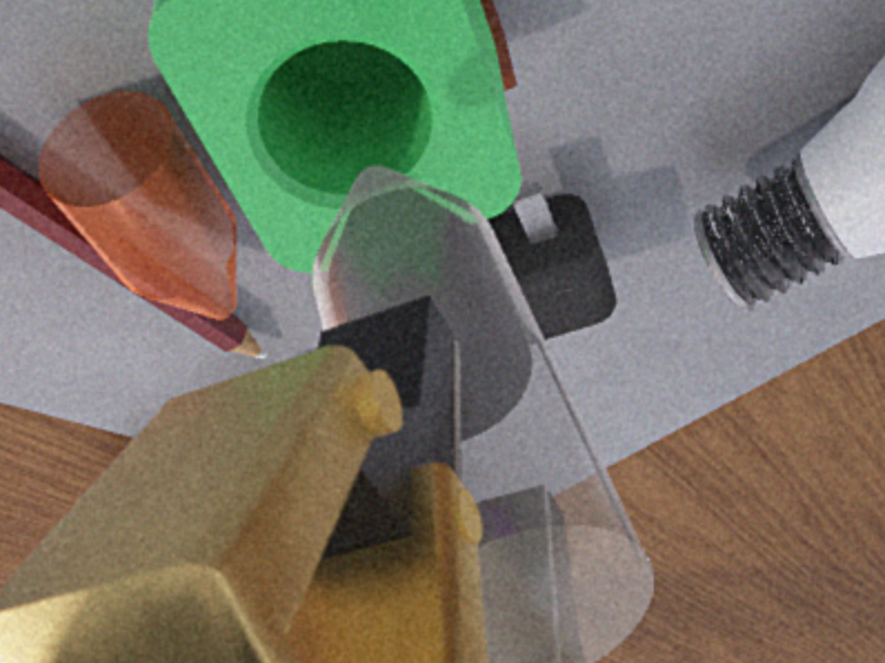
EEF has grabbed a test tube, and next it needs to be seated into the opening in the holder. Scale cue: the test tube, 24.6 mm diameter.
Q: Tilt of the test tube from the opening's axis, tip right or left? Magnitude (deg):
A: Left, 9 deg
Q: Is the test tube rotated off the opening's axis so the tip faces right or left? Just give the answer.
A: Left
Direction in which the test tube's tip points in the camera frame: [-0.22, -0.68, 0.70]
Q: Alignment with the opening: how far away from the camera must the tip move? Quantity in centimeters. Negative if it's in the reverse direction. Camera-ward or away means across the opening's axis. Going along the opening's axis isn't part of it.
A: -0.2
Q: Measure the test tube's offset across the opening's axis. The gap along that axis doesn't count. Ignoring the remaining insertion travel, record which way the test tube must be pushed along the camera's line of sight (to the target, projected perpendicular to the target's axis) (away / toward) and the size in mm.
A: Toward, 2 mm
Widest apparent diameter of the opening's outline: 176 px
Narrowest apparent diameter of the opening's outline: 154 px
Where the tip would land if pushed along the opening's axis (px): [373, 139]
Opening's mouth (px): [345, 128]
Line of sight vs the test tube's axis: 32 deg
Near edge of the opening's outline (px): [341, 46]
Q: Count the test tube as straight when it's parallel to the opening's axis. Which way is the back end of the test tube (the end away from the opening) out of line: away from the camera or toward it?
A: Toward it
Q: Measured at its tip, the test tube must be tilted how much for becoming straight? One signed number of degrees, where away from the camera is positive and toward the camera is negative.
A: -4°
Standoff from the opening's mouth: 1.2 cm
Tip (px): [375, 184]
